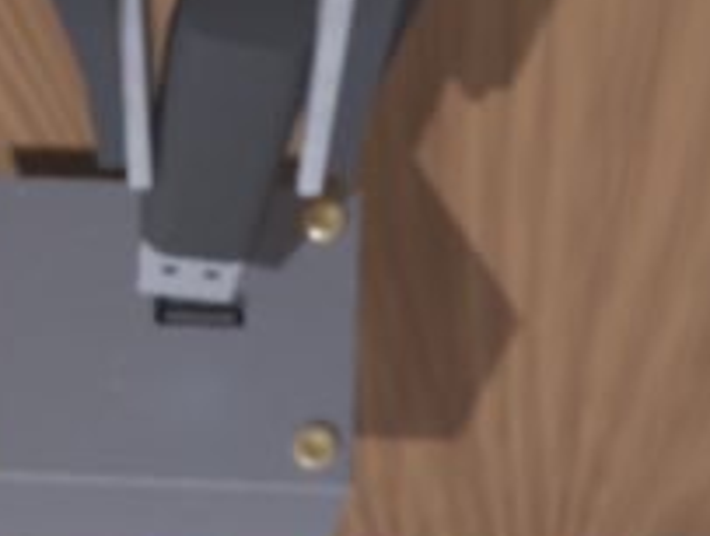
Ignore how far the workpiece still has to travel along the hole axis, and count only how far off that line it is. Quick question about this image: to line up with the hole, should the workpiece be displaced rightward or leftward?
It should be displaced rightward.

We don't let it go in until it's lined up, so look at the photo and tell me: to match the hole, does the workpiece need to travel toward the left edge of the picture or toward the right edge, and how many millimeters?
Toward the right edge, 2.0 mm

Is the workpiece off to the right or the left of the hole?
It's off to the left.

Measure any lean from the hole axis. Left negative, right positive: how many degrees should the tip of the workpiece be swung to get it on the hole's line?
8.1°

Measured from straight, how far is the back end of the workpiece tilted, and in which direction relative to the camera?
2.2°, away from the camera

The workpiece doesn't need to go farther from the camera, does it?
Yes, it does.

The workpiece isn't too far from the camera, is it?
No, it isn't.
